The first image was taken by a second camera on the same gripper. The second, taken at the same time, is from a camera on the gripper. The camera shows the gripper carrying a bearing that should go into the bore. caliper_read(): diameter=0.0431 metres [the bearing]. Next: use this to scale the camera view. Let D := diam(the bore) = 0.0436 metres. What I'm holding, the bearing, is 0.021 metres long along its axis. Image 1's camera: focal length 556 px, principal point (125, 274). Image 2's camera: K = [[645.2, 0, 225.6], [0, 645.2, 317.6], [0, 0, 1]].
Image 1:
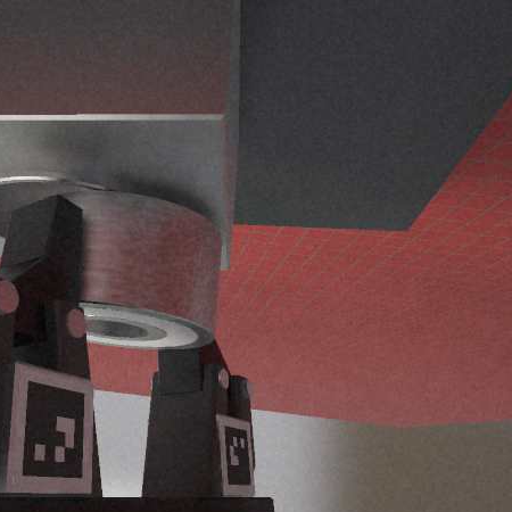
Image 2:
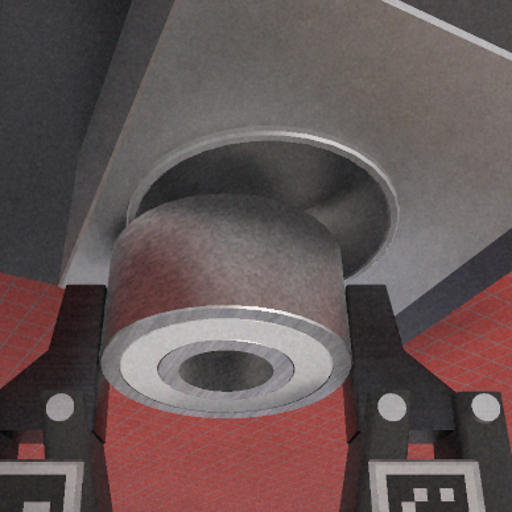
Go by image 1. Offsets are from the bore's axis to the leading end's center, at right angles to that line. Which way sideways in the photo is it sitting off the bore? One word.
right
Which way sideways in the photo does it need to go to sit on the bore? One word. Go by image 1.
left
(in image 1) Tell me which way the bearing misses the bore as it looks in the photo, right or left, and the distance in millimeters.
Right, 11.9 millimeters
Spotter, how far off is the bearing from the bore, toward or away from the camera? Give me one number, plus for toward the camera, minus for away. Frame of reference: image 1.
+2.1 mm
